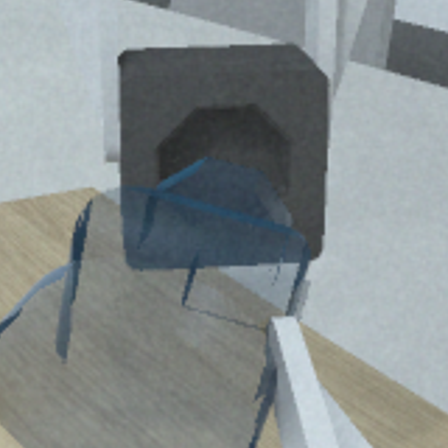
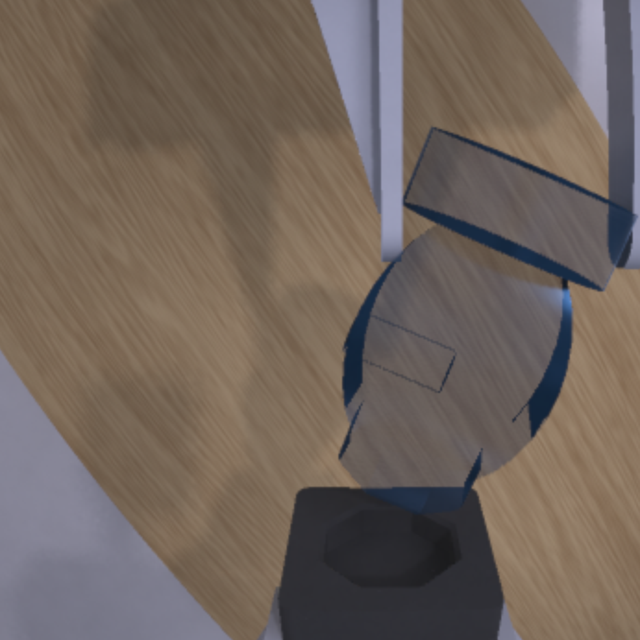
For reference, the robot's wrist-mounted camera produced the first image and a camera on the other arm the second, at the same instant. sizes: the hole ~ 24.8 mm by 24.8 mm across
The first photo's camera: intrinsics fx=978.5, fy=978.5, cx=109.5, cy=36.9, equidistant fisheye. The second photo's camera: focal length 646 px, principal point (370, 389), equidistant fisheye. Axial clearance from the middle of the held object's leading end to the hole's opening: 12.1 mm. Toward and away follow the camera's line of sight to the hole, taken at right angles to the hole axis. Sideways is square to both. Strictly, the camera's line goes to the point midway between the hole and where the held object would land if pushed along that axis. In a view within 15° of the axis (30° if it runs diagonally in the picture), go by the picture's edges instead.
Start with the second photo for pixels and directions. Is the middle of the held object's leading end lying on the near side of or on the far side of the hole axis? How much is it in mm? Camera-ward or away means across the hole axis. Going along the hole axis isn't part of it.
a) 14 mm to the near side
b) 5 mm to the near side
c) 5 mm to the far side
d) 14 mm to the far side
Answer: c
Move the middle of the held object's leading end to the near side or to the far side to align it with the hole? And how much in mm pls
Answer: near side, 5 mm
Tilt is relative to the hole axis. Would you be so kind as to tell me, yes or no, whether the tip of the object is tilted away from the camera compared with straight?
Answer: No
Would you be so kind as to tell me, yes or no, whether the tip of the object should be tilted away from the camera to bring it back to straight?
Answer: Yes
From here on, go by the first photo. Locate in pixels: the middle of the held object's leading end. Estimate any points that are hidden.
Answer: (222, 222)
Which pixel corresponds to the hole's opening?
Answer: (226, 173)
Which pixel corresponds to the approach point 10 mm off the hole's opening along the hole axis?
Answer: (233, 192)
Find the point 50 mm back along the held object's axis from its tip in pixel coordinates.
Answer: (137, 366)
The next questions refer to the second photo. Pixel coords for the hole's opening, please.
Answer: (389, 541)
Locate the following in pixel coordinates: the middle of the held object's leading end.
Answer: (401, 475)
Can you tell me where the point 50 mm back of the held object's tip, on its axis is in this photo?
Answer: (511, 227)
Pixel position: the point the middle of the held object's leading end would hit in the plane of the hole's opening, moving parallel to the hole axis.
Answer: (399, 526)
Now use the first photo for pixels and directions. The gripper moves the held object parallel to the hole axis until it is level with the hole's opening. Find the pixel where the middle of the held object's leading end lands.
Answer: (214, 198)
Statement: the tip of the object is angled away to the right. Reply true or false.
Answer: true
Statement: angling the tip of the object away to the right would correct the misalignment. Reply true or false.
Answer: false
